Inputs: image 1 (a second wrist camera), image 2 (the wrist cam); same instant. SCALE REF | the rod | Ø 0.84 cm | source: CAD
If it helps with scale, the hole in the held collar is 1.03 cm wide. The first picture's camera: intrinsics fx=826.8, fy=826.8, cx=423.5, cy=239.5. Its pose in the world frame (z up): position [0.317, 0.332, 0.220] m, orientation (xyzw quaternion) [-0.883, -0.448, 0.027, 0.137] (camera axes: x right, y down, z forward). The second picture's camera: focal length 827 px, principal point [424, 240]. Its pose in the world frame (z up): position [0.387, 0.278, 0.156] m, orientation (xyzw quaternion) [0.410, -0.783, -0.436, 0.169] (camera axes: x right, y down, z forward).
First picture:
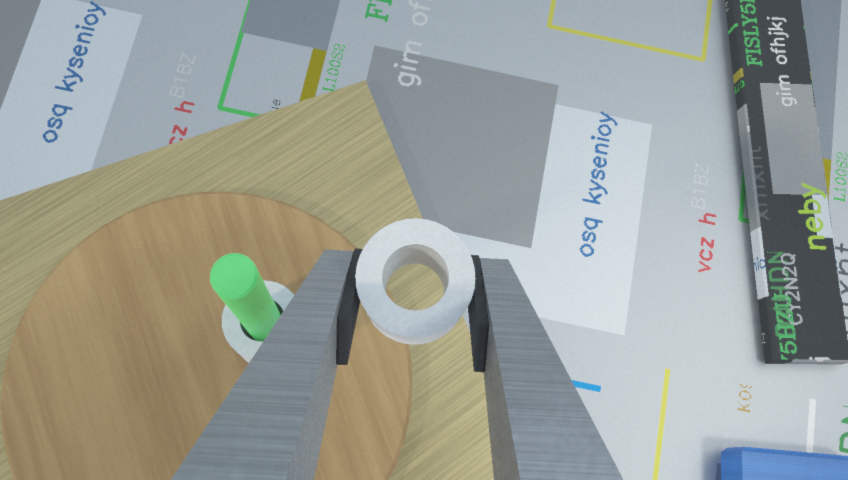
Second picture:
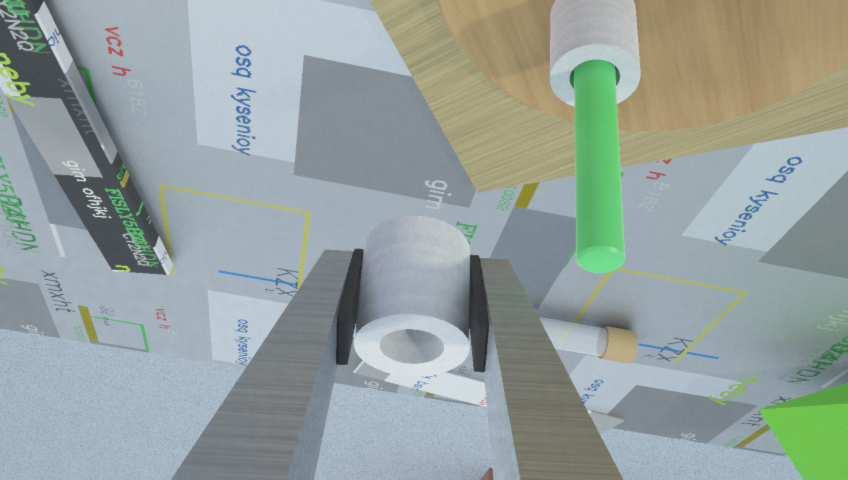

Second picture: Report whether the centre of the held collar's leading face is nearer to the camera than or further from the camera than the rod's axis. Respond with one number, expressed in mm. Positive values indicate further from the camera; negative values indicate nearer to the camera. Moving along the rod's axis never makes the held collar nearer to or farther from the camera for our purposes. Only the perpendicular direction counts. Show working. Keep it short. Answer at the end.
The second picture: leading end at [417, 249], rod at [600, 261]
The first picture: leading end at [414, 292], rod at [233, 275]
Let g be the gap along the axis, d the offset away from the second picture's camera, and s the offset to the right in the second picture
s ≈ -31.9 mm
In the second picture it looks -2.9 mm out along the axis: 0.84 g + 0.54 d + 0.07 s = -2.9
In the first picture it looks -19.5 mm out along the axis: 0.27 g + 0.82 d + 0.51 s = -19.5
Solving: g = 2.2 mm, d = -4.7 mm
=> -4.7
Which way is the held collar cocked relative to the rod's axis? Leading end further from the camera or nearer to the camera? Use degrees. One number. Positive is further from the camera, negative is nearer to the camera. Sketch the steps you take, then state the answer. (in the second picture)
If it were straight, the held collar would be seen about 57° from end-on
It's seen about 51° from end-on
Its back end leans 57 - 51 = 6° nearer to the camera, so its leading end points further from the camera
=> 6
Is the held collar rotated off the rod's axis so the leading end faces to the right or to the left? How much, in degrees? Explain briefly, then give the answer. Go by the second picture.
Leading end at [417, 249]
10 mm back along its center line: [414, 296]
If it were straight, that would be at [411, 299]
The difference has a component of 3.7 px to the right
At about 5.98 px/mm, that's 3.7 / 5.98 = 0.6 mm
Its back end leans asin(0.6 / 10) = 3° that way, so its leading end points to the left
=> left, 3°
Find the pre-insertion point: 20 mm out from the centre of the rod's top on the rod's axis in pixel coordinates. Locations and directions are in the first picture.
[214, 246]
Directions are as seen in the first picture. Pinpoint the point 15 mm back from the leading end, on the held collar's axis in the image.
[415, 281]
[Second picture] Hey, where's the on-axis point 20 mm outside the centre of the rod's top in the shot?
[603, 365]
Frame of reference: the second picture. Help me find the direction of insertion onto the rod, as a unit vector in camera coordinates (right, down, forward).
[0.09, -0.82, 0.56]
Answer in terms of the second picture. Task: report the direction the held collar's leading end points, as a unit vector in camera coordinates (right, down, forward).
[0.04, -0.77, 0.63]
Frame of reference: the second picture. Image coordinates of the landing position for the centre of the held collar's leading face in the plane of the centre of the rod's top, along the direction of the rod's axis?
[418, 239]
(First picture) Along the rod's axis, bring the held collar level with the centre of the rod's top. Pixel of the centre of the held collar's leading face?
[413, 294]
